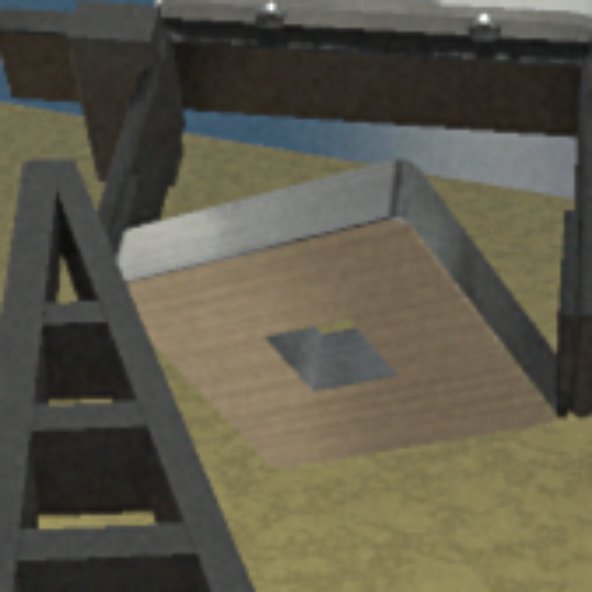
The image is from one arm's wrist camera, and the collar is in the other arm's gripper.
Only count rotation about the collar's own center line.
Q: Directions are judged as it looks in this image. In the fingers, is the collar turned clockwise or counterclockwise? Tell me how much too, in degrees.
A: counterclockwise, 27°

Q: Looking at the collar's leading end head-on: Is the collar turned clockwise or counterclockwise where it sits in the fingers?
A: counterclockwise
